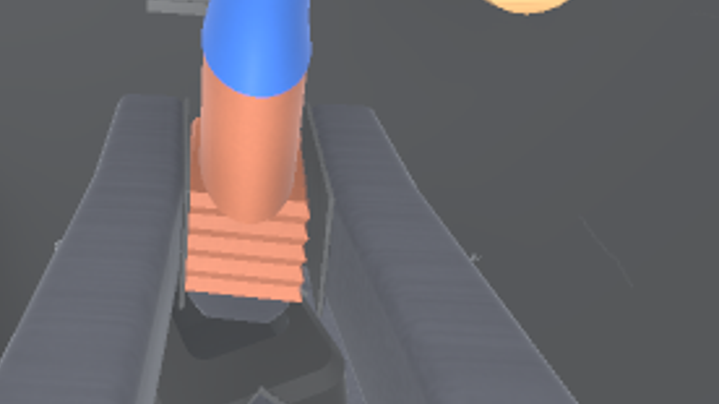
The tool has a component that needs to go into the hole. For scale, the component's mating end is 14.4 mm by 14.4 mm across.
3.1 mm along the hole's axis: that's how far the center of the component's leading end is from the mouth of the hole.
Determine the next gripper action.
Swing the component's back end 9° left, pivoting on its tip. Twist it 23° counterclockwise, as seen from its back end. Shift the component 2 mm left. Then guide it straight in.
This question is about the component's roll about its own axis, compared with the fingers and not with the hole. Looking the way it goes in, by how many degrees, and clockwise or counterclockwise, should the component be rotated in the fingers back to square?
It should be rotated 4° counterclockwise back to square.
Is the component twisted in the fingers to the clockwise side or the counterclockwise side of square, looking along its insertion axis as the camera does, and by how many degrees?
the clockwise side, 4 degrees
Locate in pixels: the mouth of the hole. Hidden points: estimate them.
(225, 309)
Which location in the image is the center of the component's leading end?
(237, 293)
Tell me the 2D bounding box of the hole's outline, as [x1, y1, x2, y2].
[160, 260, 295, 364]
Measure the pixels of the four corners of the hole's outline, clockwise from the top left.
(160, 290), (252, 260), (295, 329), (193, 364)
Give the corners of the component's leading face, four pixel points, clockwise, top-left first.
(202, 264), (272, 271), (274, 324), (199, 316)
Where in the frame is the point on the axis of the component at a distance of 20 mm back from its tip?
(245, 177)
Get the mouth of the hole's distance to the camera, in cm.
15.4 cm
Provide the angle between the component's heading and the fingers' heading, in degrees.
90
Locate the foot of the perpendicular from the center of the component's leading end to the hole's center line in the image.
(223, 292)
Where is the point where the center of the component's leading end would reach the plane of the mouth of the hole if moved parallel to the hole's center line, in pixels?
(239, 310)
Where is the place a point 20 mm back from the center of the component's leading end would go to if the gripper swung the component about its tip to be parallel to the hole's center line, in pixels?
(223, 178)
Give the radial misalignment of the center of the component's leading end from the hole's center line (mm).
2
